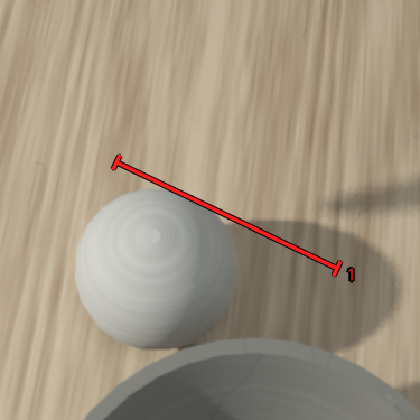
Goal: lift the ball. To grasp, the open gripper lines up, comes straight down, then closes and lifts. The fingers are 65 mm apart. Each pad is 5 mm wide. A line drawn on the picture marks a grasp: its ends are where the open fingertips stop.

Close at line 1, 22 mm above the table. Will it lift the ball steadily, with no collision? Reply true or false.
false
